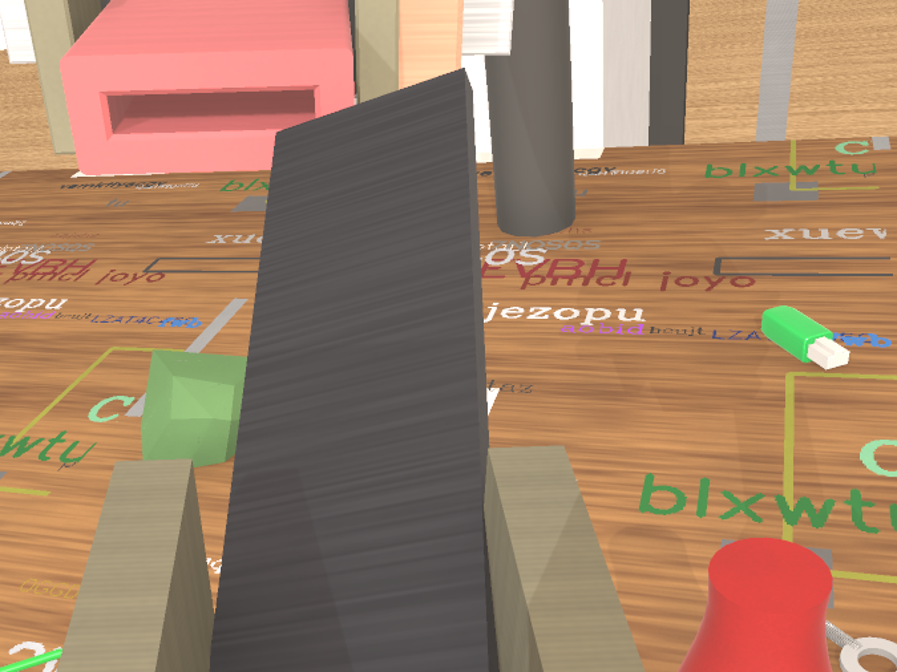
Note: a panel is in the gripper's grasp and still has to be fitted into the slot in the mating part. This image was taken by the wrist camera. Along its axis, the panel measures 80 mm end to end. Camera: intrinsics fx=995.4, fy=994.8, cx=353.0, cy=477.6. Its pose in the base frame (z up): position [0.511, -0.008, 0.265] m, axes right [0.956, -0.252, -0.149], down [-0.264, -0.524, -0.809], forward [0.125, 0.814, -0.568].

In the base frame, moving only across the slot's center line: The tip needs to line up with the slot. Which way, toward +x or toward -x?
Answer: -x
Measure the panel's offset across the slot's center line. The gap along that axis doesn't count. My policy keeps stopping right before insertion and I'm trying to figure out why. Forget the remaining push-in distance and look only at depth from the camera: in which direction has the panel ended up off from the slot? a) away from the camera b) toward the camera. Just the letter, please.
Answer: b
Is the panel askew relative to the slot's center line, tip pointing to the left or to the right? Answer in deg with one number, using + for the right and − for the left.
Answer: 0.8
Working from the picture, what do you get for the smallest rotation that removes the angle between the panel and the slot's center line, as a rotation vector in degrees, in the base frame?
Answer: [-19, 4, 6]
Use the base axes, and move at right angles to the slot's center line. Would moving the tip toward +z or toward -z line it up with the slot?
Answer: +z
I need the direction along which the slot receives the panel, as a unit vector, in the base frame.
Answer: [0.23, 0.97, 0.02]
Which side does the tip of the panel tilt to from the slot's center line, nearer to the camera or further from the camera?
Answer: Nearer
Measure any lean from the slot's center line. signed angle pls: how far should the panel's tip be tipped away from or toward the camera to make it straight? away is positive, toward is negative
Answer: +20.5°
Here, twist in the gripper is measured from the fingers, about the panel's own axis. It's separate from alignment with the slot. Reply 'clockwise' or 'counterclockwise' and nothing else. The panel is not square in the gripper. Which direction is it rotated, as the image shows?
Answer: counterclockwise
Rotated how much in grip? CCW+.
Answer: +22.5°
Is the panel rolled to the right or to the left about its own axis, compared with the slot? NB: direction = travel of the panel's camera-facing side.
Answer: Left
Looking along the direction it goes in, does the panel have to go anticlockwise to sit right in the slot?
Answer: No
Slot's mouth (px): (211, 113)
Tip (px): (371, 110)
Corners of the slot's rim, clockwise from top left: (105, 97), (314, 91), (315, 130), (111, 136)
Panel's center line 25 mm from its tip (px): (365, 266)
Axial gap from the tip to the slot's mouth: 5.0 mm
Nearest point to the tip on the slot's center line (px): (208, 126)
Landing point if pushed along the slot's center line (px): (370, 98)
